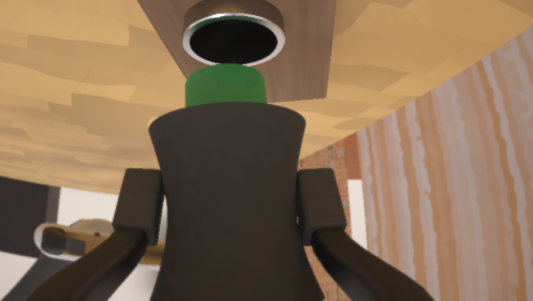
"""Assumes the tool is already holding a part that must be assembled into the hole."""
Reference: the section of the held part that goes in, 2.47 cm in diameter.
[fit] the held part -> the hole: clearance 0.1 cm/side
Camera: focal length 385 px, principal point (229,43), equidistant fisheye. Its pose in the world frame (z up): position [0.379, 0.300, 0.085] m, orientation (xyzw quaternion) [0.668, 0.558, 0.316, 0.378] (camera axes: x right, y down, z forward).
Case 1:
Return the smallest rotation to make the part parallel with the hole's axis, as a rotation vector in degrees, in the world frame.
[3, 1, 0]
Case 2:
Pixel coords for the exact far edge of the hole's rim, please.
(233,65)
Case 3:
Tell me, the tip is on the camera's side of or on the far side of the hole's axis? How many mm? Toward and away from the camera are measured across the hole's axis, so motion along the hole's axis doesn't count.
Far side, 8.1 mm
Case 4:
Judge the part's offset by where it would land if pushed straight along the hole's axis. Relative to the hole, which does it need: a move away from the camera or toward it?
toward
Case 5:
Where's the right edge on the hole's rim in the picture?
(277,44)
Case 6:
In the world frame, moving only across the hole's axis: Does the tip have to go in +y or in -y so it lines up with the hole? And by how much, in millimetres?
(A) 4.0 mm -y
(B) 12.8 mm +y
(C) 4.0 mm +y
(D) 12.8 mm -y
C
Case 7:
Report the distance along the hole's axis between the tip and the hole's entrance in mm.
8.7 mm
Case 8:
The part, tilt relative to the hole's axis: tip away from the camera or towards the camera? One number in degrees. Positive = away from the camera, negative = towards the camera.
1
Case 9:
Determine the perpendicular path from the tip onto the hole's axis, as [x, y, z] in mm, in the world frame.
[-7.5, 4.0, 0.0]
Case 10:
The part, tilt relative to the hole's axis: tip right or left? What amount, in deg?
Left, 3 deg
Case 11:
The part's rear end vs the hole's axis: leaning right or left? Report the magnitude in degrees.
Right, 3 deg
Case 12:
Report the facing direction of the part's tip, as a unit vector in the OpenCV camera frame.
[-0.05, -0.85, 0.53]
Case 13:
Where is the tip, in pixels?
(225,82)
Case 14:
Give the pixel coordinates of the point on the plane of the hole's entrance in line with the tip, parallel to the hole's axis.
(225,57)
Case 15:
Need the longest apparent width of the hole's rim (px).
88 px
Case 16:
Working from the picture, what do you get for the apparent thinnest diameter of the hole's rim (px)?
46 px
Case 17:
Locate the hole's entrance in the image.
(233,44)
